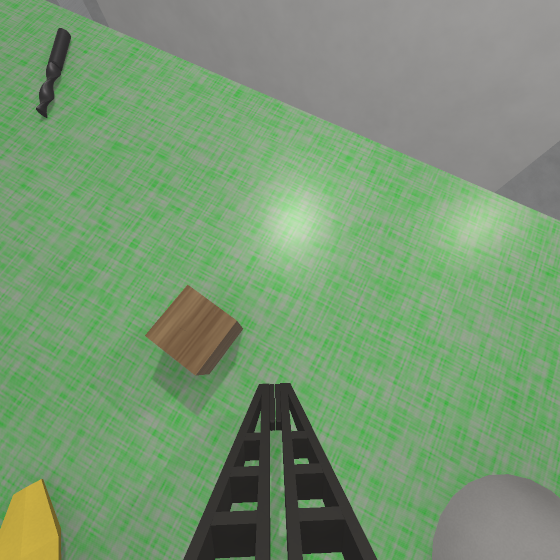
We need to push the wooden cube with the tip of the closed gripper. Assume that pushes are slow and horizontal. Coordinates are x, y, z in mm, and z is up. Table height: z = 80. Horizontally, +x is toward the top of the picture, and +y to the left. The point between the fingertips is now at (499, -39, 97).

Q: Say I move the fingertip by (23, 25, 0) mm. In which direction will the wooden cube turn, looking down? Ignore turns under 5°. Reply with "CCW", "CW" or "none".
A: CCW
